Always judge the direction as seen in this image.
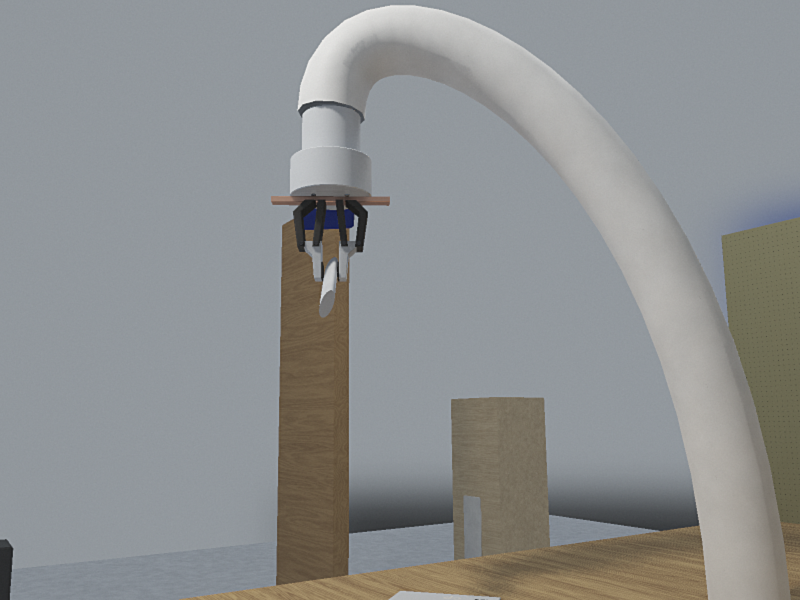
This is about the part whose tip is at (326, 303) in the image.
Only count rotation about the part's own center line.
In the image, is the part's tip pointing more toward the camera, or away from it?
Toward
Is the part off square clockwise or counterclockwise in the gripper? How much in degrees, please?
Clockwise, 20 degrees
